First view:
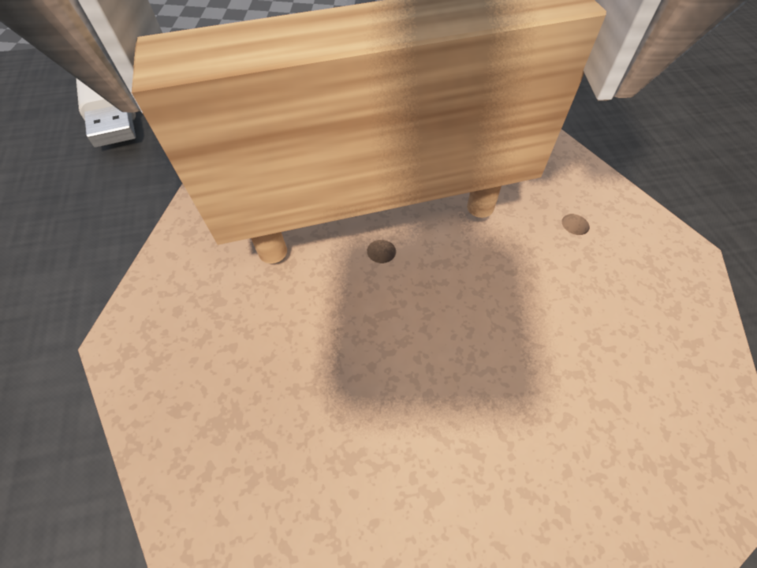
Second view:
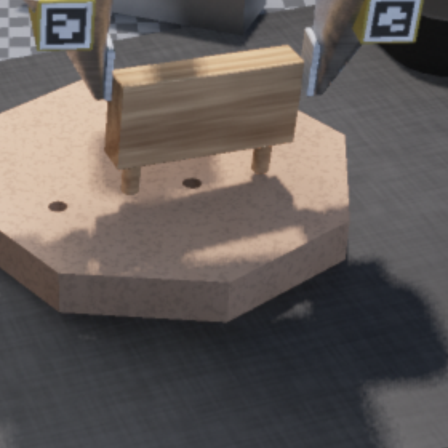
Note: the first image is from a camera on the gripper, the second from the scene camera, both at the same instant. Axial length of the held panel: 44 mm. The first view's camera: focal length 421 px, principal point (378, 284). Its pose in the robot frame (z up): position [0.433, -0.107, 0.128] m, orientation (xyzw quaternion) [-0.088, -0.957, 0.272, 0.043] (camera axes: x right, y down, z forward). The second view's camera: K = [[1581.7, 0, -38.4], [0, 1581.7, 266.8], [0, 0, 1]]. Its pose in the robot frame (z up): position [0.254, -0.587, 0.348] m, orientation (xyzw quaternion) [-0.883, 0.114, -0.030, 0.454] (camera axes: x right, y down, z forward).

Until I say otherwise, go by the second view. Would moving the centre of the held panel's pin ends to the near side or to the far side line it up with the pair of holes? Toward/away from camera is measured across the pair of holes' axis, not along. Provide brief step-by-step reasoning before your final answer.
The second view: lower end at (195, 180), pair of holes at (125, 194)
The first view: lower end at (379, 230), pair of holes at (481, 237)
Let g be the gap along the axis, d the offset away from the second view's camera, and s the offset to the right in the second view
s ≈ 23.3 mm
In the second view it looks 5.0 mm out along the axis: 0.83 g + 0.55 d - 0.01 s = 5.0
In the first view it looks -6.0 mm out along the axis: 0.66 g - 0.73 d - 0.19 s = -6.0
Solving: g = 3.0 mm, d = 4.9 mm
Final answer: Near side

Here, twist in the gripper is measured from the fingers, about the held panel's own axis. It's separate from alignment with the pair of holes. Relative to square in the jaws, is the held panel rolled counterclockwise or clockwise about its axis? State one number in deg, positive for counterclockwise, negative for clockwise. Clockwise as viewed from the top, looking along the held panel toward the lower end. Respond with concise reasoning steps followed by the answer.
Across its lower end, its midline runs from (121, 192) to (267, 168)
Square in the fingers, that would run from (117, 182) to (273, 178)
So it's rolled about 13° counterclockwise
Final answer: 13

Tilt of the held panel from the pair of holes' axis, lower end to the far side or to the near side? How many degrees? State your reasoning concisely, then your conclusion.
If it were straight, the held panel would be seen about 57° from end-on
It's seen about 58° from end-on
Its top leans 58 - 57 = 1° to the far side, so its lower end points to the near side
Final answer: Near side, 1°

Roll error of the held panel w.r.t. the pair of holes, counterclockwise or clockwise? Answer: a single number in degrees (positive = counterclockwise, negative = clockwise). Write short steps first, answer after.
Across its lower end, its midline runs from (121, 192) to (267, 168)
Matched to the pair of holes, that would run from (120, 190) to (269, 171)
So it's rolled about 3° counterclockwise
Final answer: 3

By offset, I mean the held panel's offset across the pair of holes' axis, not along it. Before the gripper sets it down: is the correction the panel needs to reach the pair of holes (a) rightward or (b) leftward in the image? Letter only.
b

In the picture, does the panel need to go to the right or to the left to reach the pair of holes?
It needs to go to the left.
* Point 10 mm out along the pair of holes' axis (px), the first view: (493, 207)
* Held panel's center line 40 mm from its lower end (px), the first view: (375, 51)
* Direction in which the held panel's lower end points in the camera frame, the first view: [0.02, 0.53, 0.85]
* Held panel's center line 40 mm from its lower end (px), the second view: (206, 76)
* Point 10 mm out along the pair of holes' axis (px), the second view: (125, 169)
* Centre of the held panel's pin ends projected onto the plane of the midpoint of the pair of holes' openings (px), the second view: (195, 188)
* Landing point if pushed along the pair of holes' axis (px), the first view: (379, 239)
